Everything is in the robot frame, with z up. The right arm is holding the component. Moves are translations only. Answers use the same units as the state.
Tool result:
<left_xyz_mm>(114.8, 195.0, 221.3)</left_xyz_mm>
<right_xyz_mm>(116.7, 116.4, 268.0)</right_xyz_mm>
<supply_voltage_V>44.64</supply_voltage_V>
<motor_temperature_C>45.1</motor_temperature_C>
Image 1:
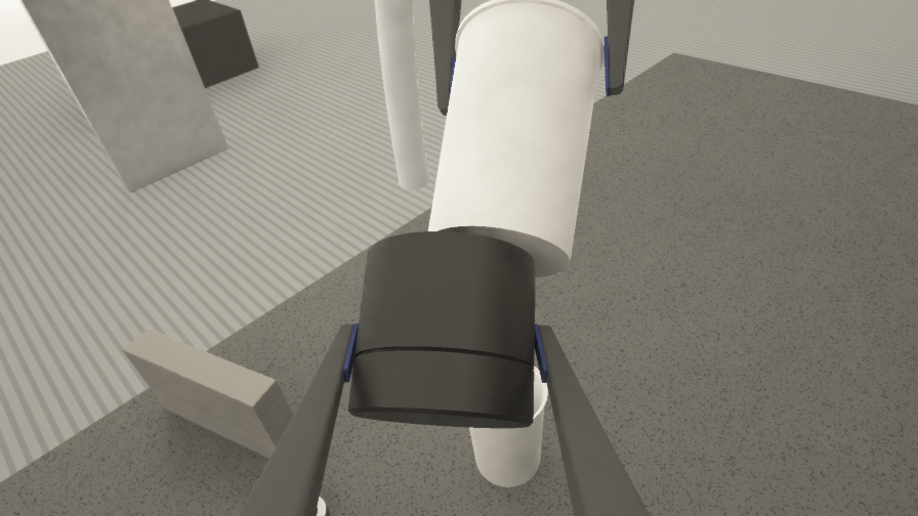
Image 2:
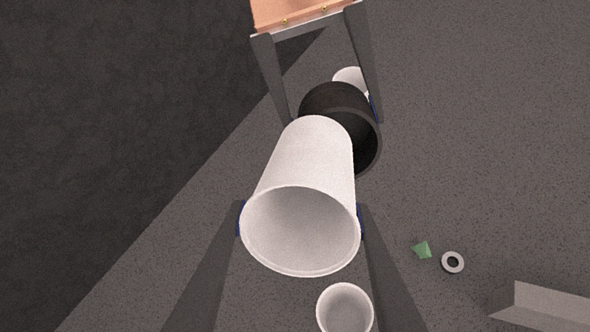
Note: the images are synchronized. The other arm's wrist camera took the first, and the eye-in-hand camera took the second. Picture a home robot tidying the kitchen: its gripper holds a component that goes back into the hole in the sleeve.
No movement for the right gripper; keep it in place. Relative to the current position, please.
(0.0, 0.0, 0.0)
